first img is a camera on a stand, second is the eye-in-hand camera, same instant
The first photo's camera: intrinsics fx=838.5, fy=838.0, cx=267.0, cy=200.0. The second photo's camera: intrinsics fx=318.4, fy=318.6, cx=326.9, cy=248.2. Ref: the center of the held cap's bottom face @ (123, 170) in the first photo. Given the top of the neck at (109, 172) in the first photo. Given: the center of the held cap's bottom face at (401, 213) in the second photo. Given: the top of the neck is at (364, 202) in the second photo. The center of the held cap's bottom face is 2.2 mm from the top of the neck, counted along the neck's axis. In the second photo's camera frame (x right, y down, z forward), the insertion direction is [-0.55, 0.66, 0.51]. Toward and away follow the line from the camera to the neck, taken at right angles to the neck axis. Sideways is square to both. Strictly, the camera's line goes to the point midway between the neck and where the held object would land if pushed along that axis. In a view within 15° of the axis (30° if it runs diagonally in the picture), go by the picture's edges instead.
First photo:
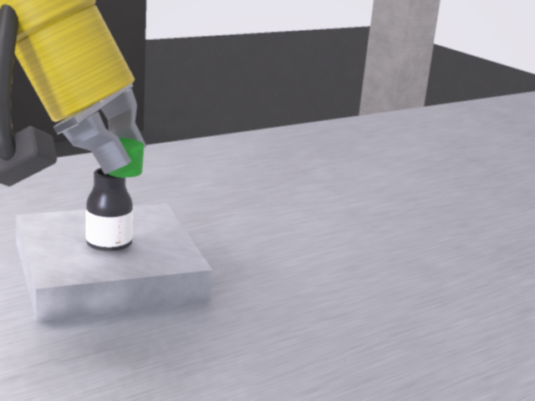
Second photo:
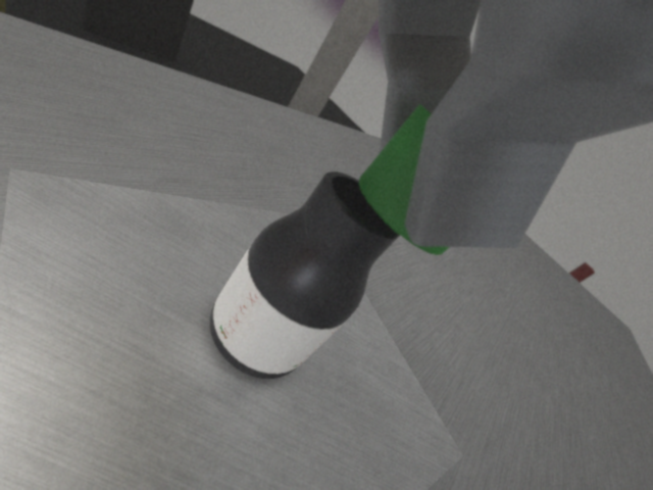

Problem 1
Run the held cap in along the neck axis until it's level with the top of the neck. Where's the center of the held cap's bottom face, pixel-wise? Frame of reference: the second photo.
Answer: (396, 219)
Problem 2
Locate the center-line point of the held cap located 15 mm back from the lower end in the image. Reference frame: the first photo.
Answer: (124, 152)
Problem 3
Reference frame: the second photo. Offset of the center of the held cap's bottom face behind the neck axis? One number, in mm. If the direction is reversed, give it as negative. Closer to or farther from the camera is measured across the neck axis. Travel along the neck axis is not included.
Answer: 5.4
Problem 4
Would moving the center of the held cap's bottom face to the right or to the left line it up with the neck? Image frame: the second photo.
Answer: left
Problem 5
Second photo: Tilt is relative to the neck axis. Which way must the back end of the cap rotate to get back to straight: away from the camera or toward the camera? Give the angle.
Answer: Toward the camera, 2°
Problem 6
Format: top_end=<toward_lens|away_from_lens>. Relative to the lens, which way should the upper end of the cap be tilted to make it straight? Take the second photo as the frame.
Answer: top_end=toward_lens
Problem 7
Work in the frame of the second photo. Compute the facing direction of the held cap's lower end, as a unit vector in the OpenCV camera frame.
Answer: [-0.58, 0.66, 0.48]
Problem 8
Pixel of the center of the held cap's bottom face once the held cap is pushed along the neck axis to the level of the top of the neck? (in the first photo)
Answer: (123, 173)
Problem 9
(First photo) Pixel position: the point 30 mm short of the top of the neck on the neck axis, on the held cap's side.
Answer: (110, 135)
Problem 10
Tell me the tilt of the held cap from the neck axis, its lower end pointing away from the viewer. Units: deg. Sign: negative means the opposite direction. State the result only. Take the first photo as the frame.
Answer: 0
